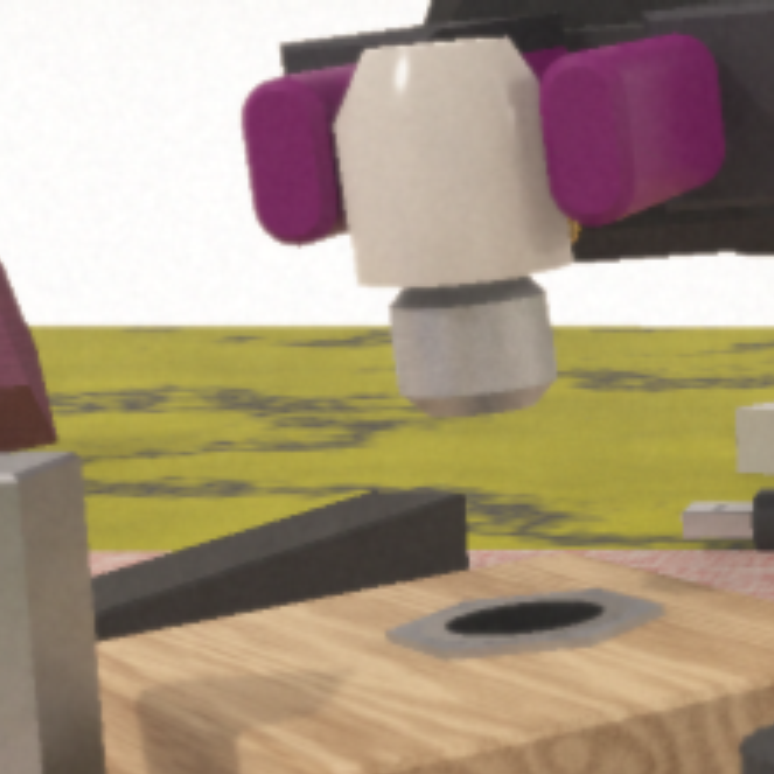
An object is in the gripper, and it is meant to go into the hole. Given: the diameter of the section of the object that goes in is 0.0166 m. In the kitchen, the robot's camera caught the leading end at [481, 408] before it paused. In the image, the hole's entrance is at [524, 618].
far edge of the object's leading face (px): [480, 400]
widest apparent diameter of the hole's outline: 161 px
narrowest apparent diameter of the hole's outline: 31 px
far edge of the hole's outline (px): [522, 603]
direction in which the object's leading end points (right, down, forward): [0.08, 0.96, 0.28]
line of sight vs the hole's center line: 79 degrees
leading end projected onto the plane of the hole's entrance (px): [507, 614]
